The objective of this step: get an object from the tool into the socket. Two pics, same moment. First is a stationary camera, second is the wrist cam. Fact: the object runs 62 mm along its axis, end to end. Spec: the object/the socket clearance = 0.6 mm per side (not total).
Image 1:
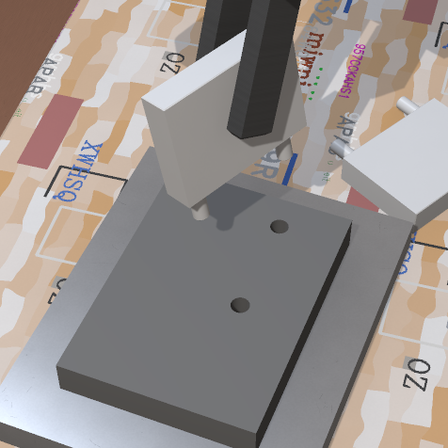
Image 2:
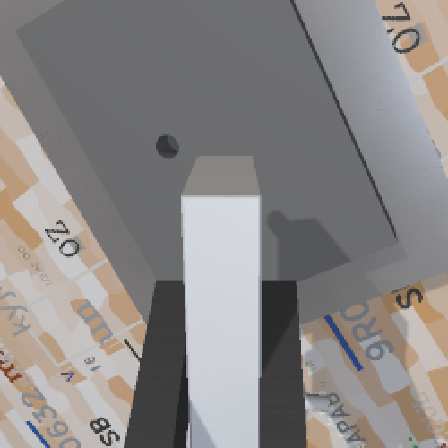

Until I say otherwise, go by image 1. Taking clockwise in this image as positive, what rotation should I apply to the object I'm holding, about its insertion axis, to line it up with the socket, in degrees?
-26°
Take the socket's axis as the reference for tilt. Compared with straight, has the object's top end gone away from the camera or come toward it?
Away
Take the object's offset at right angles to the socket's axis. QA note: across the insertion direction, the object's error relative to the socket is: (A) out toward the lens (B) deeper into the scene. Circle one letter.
B
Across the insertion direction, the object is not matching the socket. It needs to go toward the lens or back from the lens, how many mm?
Toward the lens, 16 mm.
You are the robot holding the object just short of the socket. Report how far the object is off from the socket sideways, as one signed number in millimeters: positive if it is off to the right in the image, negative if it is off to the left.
-8 mm
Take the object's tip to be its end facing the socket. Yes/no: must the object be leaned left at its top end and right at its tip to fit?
no
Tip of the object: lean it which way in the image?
Left
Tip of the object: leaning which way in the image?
Right
